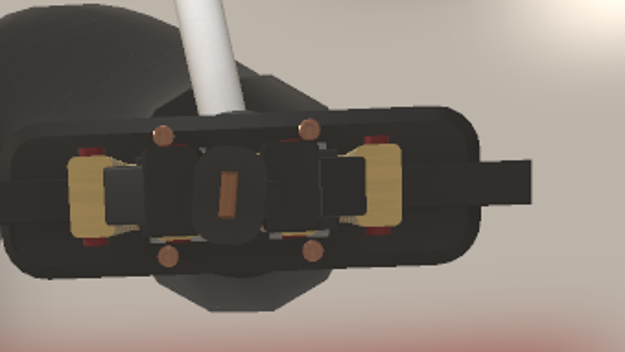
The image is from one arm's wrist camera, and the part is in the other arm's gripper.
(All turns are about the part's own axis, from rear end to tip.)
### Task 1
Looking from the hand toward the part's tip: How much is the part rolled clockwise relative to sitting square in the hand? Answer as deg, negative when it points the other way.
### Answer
-6
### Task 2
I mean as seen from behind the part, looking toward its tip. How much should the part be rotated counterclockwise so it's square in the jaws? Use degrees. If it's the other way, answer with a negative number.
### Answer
-6
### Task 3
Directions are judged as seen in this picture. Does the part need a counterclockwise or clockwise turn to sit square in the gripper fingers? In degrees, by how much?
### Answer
Counterclockwise, 6 deg
